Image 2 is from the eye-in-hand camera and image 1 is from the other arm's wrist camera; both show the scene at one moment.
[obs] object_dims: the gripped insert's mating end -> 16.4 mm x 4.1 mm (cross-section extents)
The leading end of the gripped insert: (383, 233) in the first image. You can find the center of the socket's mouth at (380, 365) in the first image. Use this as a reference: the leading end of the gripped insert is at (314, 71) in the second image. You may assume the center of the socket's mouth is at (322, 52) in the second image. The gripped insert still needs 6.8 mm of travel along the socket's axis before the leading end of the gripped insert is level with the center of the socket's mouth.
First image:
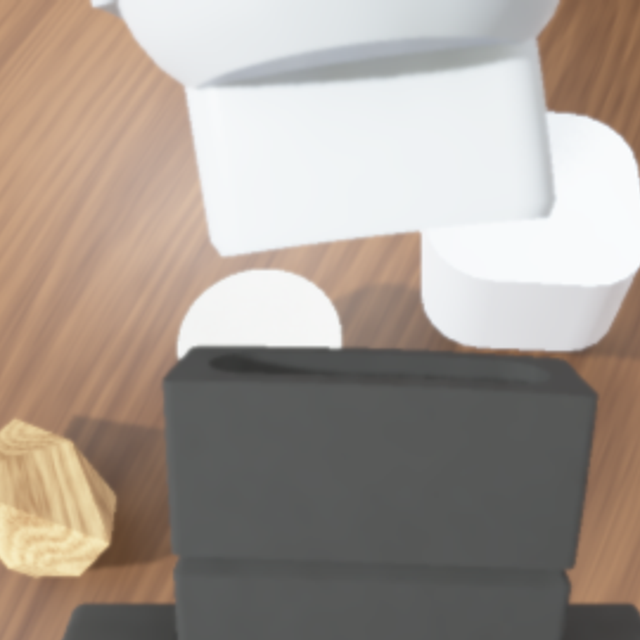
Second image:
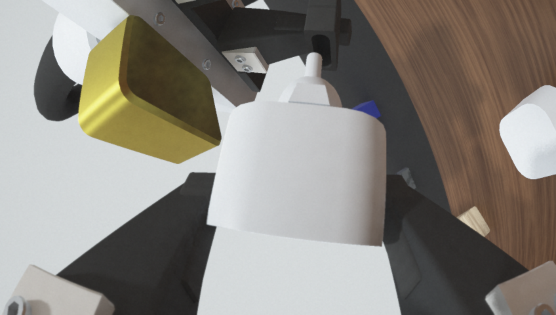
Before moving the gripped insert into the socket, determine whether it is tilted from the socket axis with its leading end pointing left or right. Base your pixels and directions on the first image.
Right

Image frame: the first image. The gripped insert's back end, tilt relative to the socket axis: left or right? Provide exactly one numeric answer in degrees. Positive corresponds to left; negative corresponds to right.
9

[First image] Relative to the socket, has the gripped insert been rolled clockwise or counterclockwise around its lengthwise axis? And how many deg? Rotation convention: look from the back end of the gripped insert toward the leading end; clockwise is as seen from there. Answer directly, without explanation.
Clockwise, 7 degrees

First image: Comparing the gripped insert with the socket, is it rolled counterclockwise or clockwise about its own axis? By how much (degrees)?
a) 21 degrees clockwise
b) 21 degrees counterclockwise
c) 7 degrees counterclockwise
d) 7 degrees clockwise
d

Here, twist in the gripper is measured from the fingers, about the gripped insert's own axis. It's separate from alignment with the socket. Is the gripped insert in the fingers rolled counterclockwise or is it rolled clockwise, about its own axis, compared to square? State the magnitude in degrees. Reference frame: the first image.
Counterclockwise, 5 degrees

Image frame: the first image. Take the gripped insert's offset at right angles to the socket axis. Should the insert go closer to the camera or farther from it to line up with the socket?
Farther

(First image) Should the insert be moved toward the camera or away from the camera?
away from the camera

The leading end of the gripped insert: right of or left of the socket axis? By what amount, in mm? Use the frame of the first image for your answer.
Left, 0.1 mm

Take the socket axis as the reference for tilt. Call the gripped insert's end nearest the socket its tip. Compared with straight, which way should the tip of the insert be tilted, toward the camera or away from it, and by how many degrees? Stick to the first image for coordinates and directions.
Away from the camera, 3°

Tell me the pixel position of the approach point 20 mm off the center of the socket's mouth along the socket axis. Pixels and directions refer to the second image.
(314, 113)

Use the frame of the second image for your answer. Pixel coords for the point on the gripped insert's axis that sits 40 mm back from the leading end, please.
(297, 214)

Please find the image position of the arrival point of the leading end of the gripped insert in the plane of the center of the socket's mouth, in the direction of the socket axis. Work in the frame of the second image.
(316, 52)

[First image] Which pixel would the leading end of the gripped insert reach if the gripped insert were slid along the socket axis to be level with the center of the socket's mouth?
(379, 372)

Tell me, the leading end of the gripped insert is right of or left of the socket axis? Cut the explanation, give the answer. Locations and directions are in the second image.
Left
